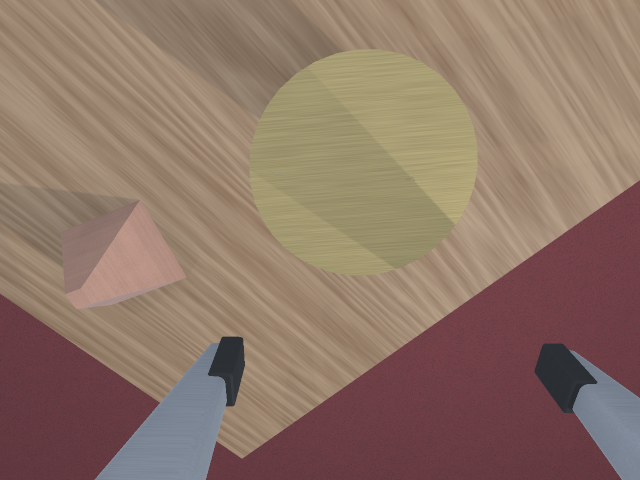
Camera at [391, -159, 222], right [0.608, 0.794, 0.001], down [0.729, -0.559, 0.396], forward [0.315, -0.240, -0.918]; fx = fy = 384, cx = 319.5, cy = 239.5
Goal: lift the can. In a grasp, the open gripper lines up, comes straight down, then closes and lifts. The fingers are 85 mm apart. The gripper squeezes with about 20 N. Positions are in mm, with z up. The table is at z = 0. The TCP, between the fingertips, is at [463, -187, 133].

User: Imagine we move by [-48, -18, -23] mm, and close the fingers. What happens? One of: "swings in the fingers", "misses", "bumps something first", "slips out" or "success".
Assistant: bumps something first

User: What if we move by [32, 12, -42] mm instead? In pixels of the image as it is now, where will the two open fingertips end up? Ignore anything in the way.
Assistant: [337, 319] and [544, 323]

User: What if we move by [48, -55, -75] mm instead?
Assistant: [252, 365] and [408, 368]

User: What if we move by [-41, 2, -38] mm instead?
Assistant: [189, 198] and [435, 205]

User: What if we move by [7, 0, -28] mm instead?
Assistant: [270, 311] and [504, 316]

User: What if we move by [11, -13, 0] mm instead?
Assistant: [236, 395] and [512, 400]

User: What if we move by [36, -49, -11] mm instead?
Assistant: [217, 456] and [443, 460]

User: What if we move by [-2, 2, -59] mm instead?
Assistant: [269, 254] and [467, 259]

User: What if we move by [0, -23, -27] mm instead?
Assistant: [210, 333] and [441, 338]
